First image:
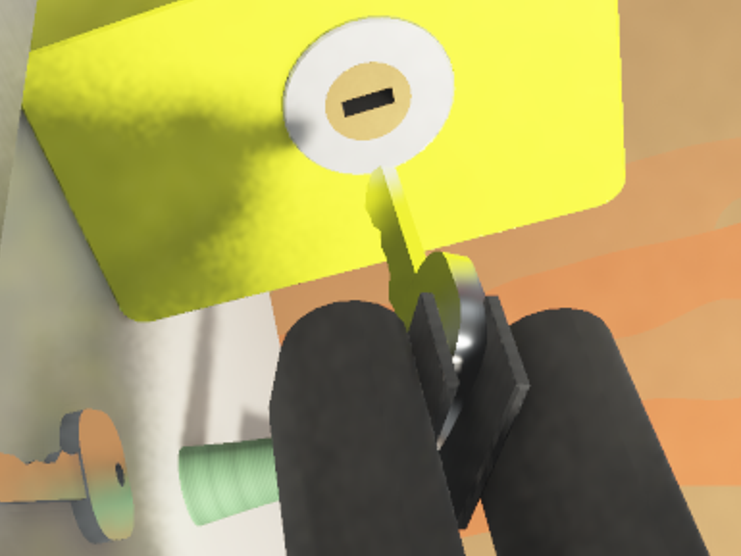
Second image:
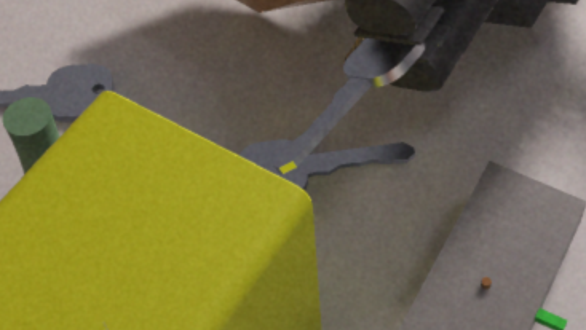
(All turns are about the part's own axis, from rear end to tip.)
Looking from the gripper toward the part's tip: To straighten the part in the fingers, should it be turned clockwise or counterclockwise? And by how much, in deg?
counterclockwise, 9 deg

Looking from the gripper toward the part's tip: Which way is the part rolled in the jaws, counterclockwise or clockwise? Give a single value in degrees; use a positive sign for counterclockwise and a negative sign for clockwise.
-9

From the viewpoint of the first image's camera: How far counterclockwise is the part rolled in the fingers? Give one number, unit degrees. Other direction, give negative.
-9
